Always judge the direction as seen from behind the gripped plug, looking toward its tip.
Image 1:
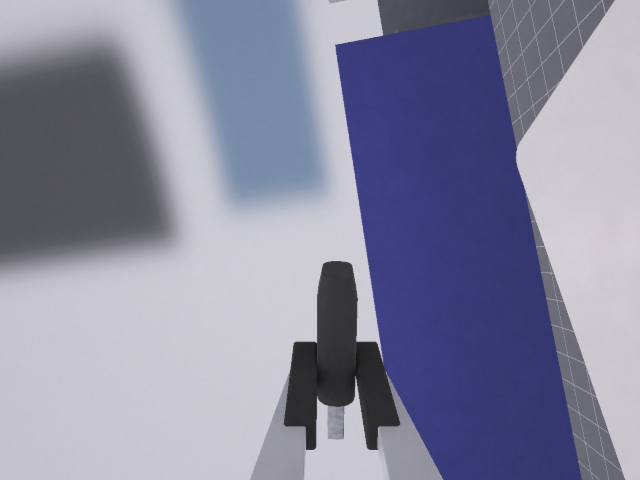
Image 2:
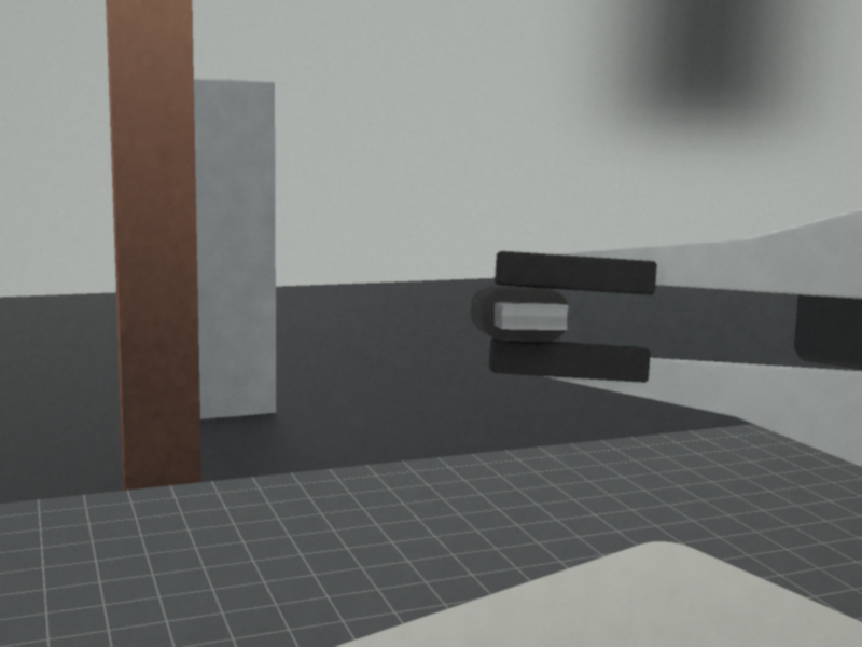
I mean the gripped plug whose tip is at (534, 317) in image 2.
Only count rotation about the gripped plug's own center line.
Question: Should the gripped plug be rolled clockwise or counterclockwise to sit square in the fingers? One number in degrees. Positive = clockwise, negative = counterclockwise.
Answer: -3
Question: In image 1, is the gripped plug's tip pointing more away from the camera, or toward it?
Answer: away
